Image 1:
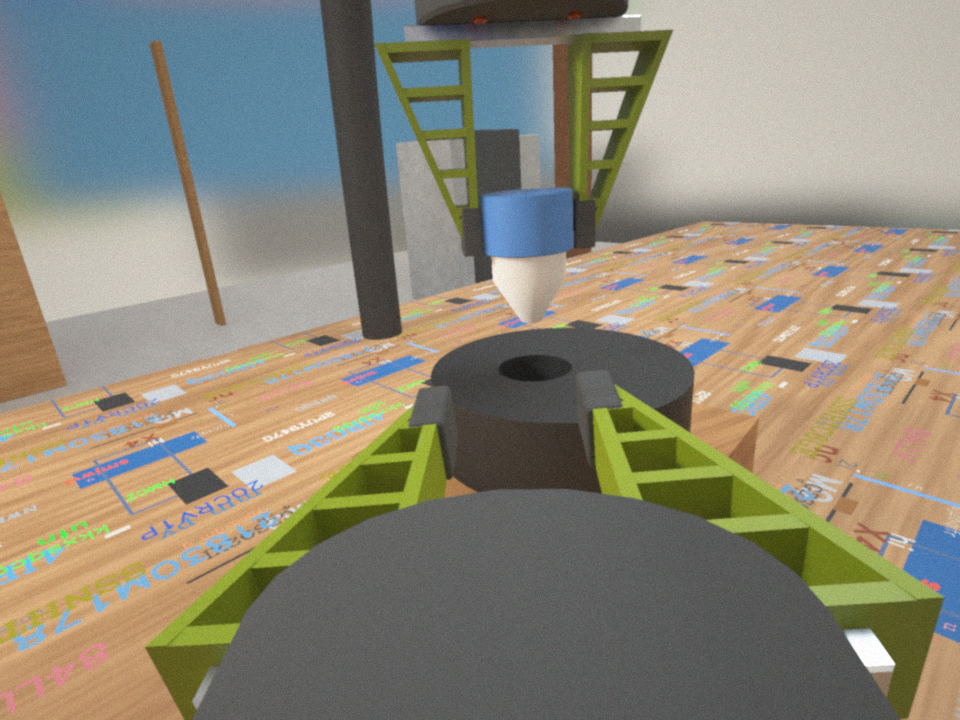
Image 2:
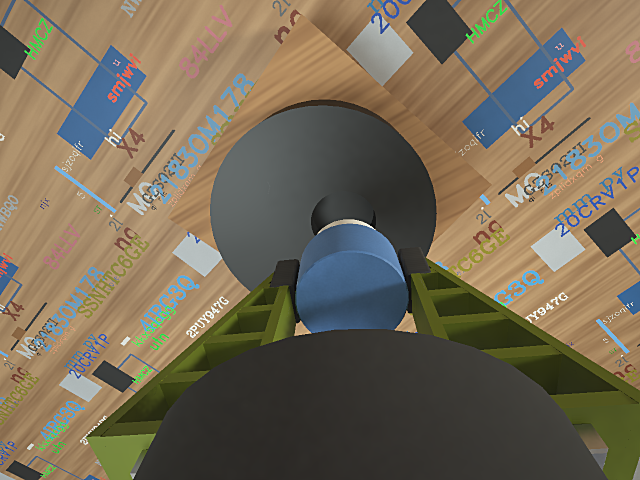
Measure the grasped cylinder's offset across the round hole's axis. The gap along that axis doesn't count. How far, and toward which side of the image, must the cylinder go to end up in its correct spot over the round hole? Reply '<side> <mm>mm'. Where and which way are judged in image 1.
right 0.8mm
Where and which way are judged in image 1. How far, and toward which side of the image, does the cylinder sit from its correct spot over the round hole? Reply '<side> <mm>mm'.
left 0.8mm
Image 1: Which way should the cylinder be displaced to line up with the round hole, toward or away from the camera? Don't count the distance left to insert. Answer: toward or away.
away
